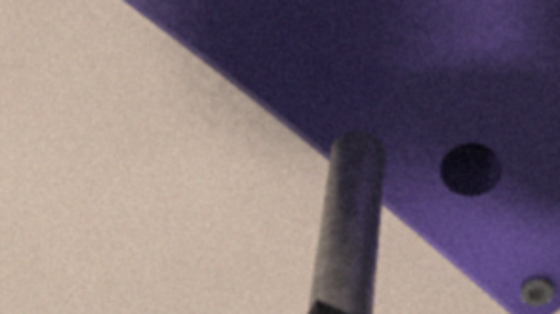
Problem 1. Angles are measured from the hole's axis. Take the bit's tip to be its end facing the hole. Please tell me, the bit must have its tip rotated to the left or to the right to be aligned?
To the left.
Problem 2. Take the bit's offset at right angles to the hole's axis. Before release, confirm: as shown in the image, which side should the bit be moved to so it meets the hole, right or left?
Right
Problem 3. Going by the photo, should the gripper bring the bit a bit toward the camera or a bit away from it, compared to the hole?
A bit away from the camera, 7.5 mm.
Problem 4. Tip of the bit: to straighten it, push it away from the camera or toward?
Away
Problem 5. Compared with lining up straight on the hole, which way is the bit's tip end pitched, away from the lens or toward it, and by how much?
Toward the lens, 7°
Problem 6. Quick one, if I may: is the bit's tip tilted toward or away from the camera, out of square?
Toward
